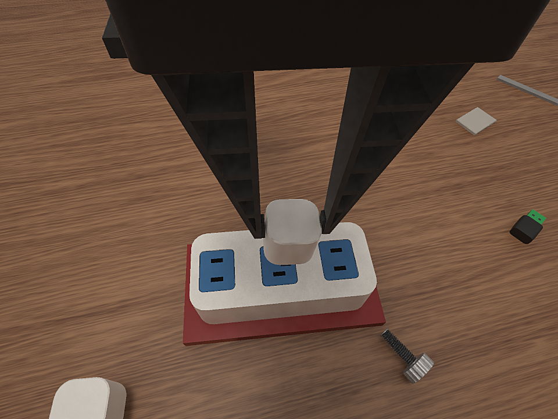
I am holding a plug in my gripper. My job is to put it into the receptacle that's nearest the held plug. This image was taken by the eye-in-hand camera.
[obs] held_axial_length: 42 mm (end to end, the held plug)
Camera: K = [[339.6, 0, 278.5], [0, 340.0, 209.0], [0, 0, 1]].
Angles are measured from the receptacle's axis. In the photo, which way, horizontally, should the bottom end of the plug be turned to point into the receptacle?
Right

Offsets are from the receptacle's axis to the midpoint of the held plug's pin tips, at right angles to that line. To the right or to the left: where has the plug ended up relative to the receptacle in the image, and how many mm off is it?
To the right, 3.5 mm

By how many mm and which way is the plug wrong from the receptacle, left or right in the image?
3.5 mm right

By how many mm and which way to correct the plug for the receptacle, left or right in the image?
3.5 mm left
